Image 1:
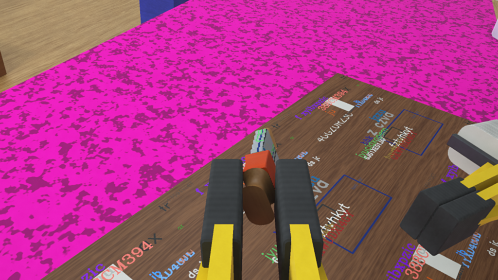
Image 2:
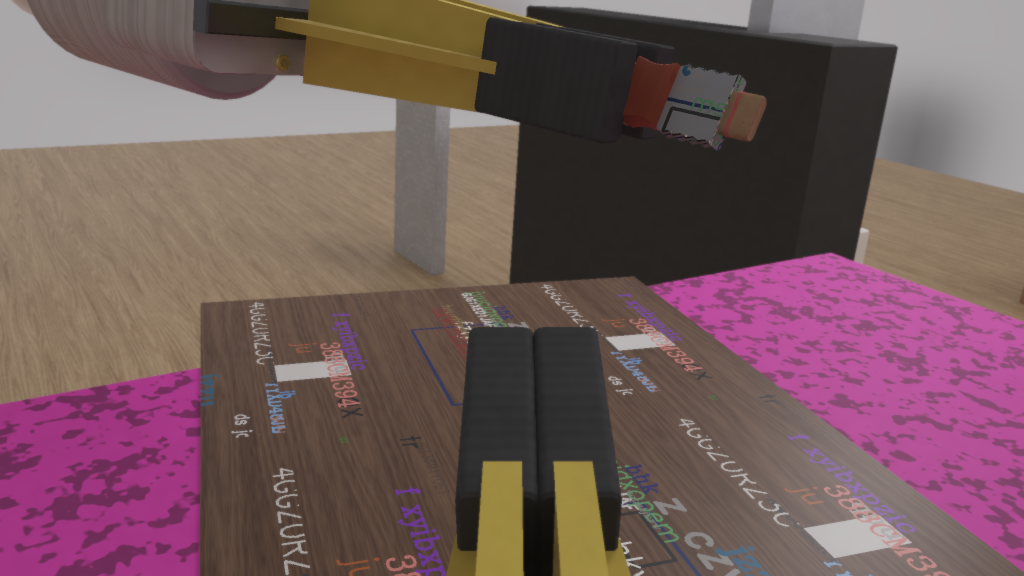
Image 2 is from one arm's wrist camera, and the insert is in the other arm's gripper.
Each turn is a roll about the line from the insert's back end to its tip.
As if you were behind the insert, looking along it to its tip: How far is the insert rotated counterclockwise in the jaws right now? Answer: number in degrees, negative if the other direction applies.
+19.8
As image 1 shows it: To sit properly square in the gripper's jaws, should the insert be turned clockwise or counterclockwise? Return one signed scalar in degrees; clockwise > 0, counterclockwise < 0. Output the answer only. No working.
+19.8
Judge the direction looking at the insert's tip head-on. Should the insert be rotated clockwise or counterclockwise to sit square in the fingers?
Counterclockwise
